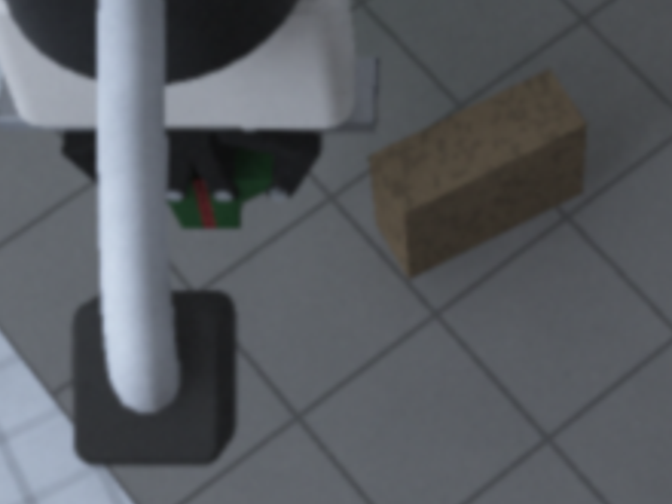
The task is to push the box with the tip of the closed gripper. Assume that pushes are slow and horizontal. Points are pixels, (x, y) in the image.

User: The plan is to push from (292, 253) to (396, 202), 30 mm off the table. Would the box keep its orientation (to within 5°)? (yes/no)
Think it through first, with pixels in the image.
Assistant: In the image, it goes mostly right.
The center of mass is at (478, 174). Projected to the push's height, it's at (478, 162).
The push's line passes through the center of mass.
Pushing right, through the center of mass, slides it with almost no turn.
Answer: yes
